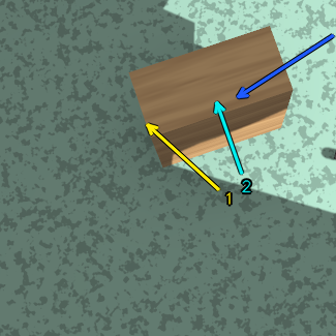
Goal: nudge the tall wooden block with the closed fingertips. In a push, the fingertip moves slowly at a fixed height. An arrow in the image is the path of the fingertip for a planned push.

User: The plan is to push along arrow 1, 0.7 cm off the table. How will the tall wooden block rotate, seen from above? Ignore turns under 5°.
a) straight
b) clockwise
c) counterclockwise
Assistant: b
